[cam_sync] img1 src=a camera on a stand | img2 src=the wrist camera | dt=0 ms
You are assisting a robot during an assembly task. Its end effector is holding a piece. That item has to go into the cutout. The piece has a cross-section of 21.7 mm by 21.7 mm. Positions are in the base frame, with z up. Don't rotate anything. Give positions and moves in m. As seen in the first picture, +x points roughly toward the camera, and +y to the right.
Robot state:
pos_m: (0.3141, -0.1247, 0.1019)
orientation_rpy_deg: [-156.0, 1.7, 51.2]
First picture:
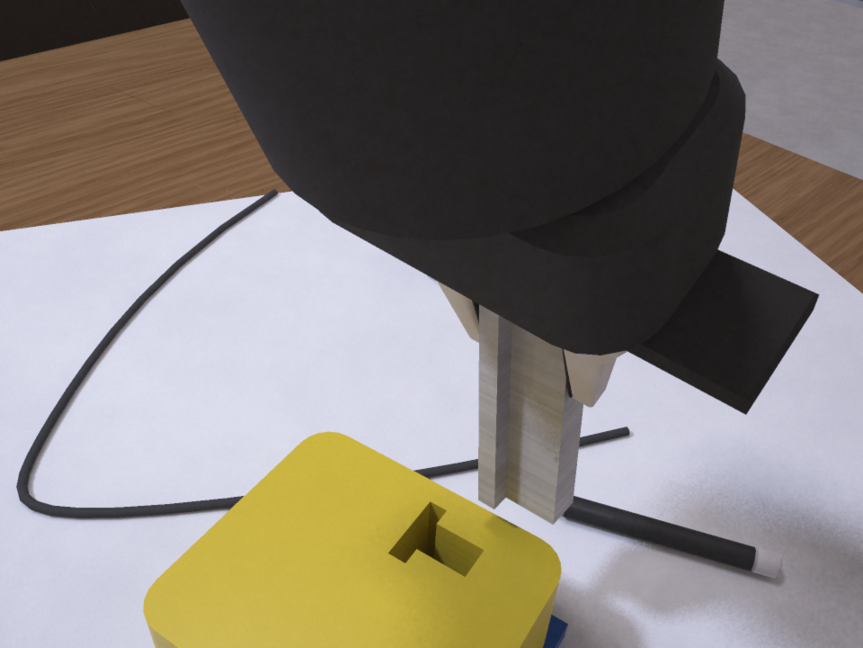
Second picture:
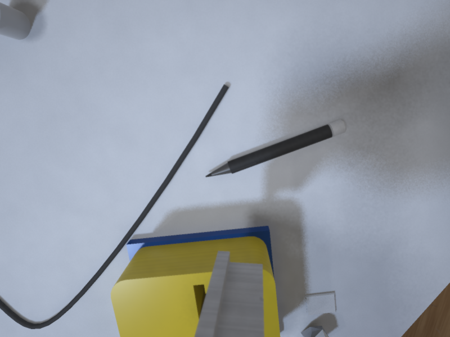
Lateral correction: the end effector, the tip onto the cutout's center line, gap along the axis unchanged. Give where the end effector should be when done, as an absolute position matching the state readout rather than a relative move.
(0.3251, -0.1499, 0.1019)
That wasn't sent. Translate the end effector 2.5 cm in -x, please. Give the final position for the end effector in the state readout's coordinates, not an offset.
(0.2891, -0.1247, 0.1019)
